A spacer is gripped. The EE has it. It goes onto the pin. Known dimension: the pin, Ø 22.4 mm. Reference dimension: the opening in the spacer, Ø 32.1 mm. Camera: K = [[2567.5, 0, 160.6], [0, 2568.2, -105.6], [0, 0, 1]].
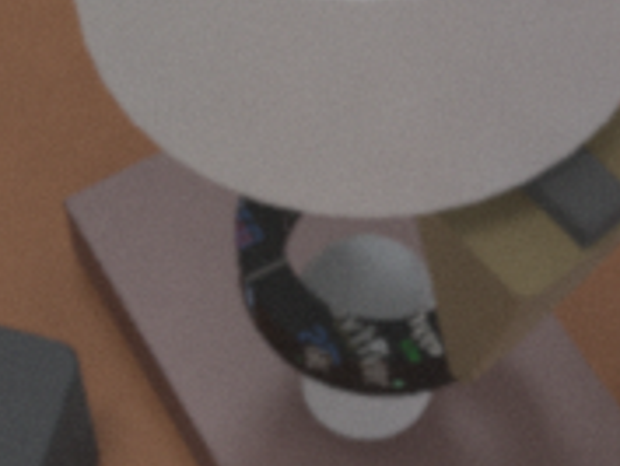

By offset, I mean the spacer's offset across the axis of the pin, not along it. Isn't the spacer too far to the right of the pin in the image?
Yes
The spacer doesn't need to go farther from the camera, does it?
No, it doesn't.
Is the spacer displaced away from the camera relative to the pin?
Yes
